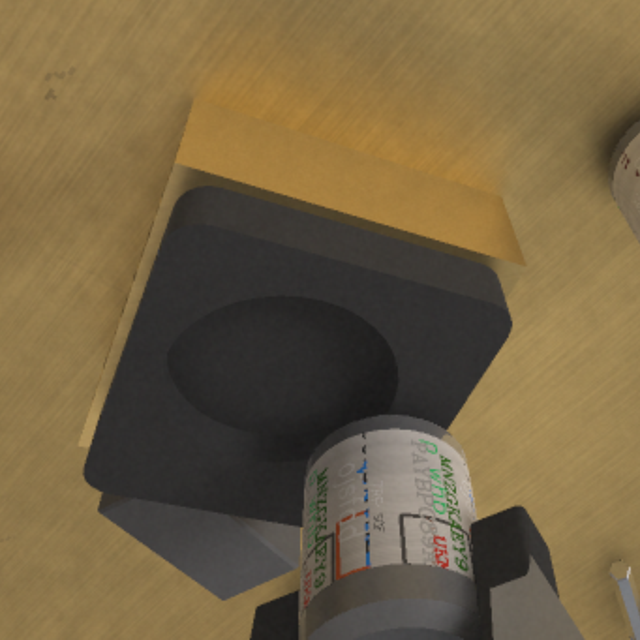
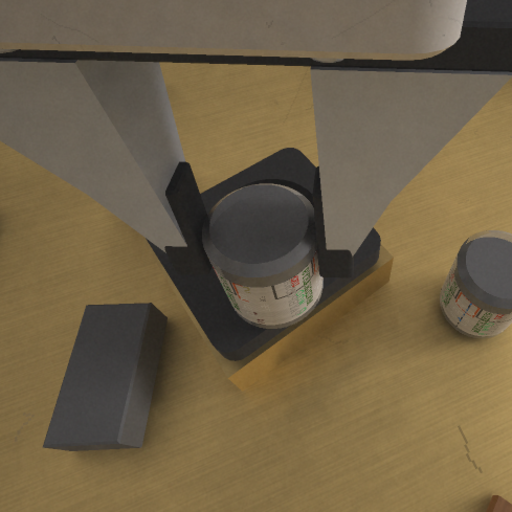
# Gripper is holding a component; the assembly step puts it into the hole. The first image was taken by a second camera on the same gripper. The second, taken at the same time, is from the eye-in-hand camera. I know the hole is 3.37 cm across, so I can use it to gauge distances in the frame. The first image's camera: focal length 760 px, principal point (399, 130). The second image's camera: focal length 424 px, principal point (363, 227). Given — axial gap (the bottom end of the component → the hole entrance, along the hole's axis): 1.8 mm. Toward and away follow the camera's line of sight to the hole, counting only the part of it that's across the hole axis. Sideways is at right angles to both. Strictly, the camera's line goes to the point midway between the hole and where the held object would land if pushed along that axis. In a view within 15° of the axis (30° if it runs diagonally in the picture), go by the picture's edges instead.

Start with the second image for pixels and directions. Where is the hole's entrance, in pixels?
(267, 223)

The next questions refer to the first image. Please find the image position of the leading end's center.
(386, 463)

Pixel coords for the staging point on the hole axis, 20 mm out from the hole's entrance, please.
(274, 516)

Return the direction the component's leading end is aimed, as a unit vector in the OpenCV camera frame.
[-0.07, -0.44, 0.89]

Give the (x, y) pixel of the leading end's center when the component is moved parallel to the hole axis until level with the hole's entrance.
(385, 453)

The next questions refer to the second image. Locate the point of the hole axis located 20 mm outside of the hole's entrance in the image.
(255, 182)

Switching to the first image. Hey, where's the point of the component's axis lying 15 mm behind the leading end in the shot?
(392, 555)

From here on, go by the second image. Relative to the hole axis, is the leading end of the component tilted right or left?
left

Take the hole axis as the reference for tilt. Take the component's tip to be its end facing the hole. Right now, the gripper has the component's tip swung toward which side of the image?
Left

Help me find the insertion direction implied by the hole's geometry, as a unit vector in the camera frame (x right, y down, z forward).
[-0.03, 0.52, 0.85]

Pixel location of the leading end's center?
(277, 288)

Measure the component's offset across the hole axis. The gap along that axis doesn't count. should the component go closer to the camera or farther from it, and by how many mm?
farther from the camera, 21.9 mm

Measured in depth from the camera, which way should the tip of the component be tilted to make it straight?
Away from the camera

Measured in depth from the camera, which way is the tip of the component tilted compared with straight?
Toward the camera

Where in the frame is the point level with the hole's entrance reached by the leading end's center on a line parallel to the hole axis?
(278, 290)

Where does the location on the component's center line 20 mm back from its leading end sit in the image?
(266, 248)

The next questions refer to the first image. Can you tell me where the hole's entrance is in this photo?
(281, 385)
